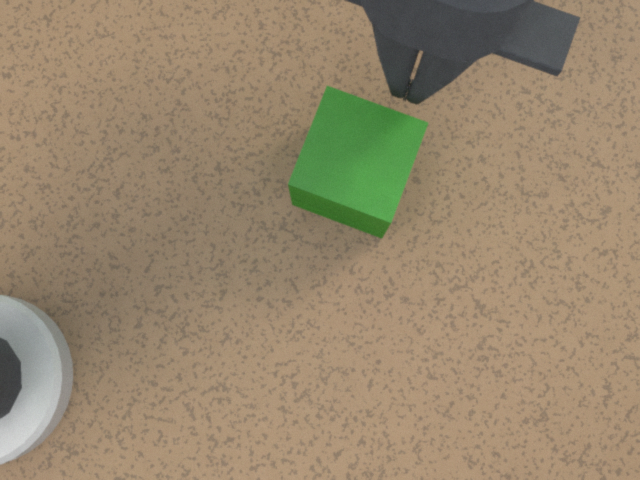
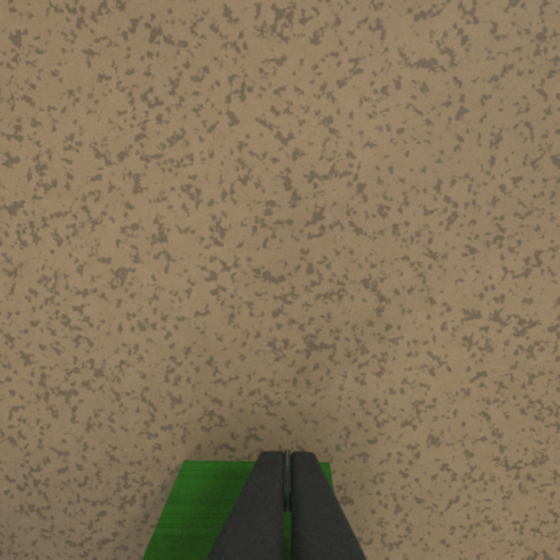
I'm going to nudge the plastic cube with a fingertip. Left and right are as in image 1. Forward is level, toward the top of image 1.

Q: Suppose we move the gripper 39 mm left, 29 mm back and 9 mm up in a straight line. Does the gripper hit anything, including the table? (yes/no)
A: yes
